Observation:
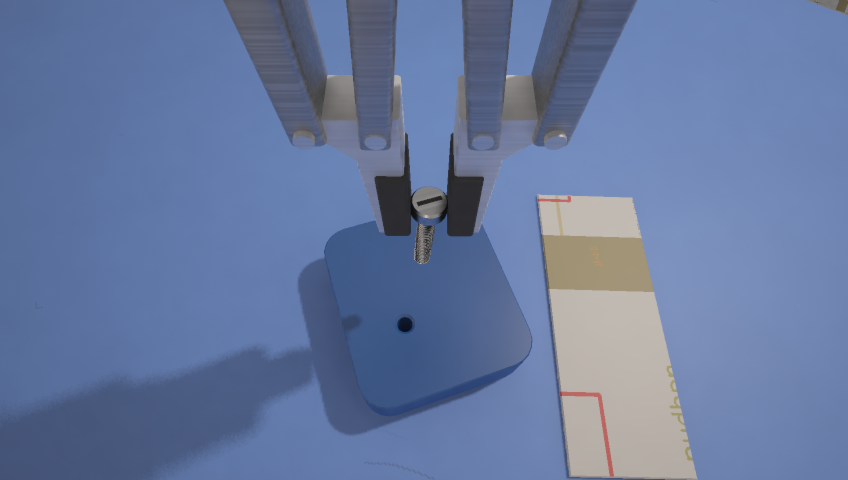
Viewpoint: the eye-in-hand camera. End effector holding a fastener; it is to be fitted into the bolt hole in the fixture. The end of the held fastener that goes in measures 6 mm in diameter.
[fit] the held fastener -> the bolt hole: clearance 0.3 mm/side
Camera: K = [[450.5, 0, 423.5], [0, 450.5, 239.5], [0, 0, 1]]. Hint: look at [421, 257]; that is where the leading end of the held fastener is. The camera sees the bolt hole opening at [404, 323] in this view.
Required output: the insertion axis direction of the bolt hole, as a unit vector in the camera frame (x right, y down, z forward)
[-0.03, 0.46, 0.89]

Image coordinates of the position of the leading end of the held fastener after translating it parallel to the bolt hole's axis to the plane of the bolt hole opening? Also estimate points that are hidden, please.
[419, 296]

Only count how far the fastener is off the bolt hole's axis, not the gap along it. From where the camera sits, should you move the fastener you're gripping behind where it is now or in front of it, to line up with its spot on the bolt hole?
In front

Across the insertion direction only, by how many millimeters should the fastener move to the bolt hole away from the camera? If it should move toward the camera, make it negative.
-12.4 mm

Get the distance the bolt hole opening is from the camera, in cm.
19.7 cm

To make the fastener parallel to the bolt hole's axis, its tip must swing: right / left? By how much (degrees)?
right, 2.4°

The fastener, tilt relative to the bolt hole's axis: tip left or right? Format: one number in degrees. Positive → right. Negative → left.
-2.4

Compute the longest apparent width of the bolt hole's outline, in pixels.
16 px

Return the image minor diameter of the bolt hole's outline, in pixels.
15 px

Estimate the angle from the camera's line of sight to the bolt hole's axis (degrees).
17.1°

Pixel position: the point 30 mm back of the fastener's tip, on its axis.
[428, 212]

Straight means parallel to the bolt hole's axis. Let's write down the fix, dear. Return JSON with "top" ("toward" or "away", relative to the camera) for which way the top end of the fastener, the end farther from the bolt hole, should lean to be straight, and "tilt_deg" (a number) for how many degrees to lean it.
{"top": "toward", "tilt_deg": 1.7}

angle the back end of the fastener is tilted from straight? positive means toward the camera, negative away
-1.7°

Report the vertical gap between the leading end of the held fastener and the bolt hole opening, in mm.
40.3 mm
